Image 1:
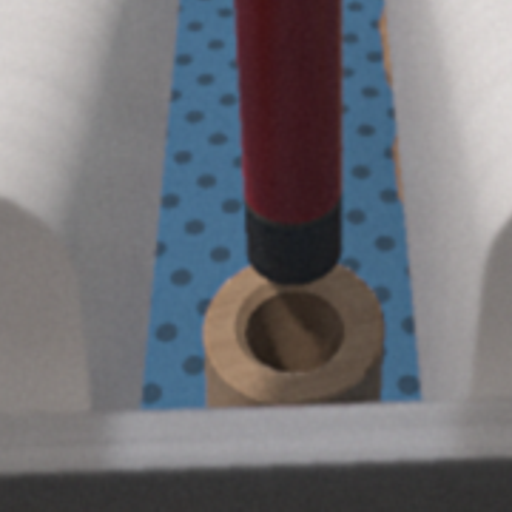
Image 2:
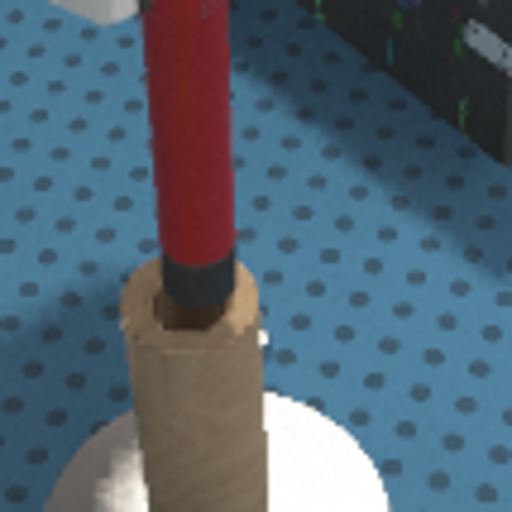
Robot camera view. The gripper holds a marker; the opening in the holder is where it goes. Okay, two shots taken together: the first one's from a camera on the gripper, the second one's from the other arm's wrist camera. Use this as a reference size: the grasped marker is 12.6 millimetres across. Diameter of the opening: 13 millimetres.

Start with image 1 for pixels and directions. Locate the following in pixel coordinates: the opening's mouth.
(294, 323)
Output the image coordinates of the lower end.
(294, 253)
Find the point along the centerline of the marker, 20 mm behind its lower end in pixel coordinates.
(291, 136)
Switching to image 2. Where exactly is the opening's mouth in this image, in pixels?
(189, 299)
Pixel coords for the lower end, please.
(199, 283)
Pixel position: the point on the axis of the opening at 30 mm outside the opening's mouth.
(177, 179)
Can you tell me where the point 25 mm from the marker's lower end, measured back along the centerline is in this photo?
(193, 180)
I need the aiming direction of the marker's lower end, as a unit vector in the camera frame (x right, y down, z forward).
[0.00, 0.69, 0.73]
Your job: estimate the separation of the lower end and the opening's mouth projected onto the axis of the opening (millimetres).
8.3 mm
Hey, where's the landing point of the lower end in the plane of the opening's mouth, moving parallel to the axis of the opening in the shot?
(202, 315)
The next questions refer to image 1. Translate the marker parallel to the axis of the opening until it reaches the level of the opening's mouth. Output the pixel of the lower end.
(294, 297)
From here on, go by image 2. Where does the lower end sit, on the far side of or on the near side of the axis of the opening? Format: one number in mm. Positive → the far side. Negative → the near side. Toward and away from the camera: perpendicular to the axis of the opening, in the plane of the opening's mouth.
-3.8
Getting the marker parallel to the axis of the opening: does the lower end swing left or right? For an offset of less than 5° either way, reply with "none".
none
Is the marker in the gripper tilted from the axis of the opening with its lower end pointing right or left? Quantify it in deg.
Left, 1.2°
